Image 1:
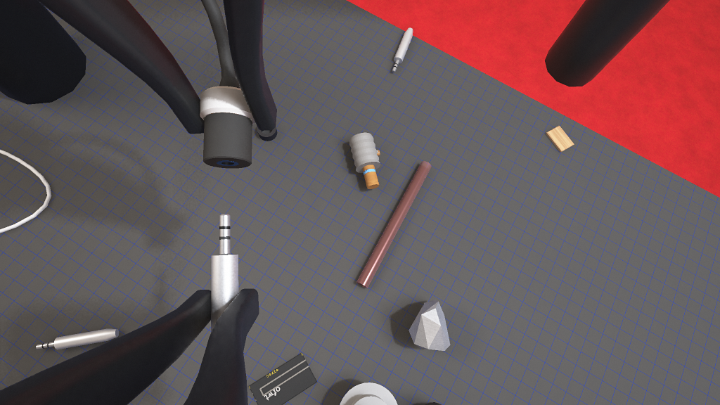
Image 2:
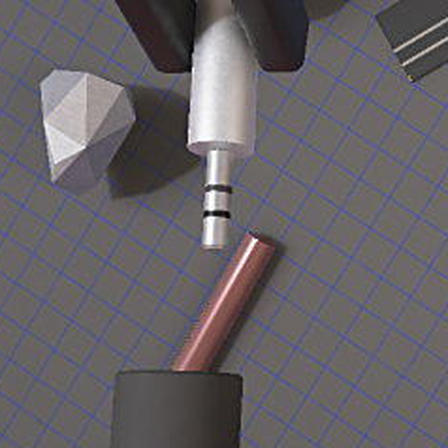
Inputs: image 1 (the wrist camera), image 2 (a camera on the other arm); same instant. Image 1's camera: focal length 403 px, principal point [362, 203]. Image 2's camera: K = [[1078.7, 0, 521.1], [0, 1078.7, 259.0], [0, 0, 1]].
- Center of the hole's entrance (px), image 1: [227, 163]
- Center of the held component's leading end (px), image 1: [224, 214]
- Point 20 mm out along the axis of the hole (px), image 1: [226, 221]
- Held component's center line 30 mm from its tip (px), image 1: [225, 303]
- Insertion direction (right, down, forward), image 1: [-0.03, -0.99, 0.15]
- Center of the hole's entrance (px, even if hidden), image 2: [180, 373]
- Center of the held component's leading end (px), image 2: [215, 250]
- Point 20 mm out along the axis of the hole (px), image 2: [190, 220]
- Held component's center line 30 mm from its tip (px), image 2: [227, 40]
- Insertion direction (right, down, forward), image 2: [-0.01, 0.99, -0.16]
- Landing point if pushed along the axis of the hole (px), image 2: [207, 375]
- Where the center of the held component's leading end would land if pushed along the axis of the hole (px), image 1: [226, 166]

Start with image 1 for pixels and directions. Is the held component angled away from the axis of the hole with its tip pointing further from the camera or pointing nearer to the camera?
Nearer

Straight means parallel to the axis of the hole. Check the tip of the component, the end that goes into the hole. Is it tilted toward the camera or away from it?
Toward the camera

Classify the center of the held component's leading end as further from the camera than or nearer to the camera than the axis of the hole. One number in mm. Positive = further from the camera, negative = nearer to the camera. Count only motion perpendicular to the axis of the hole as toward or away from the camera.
5
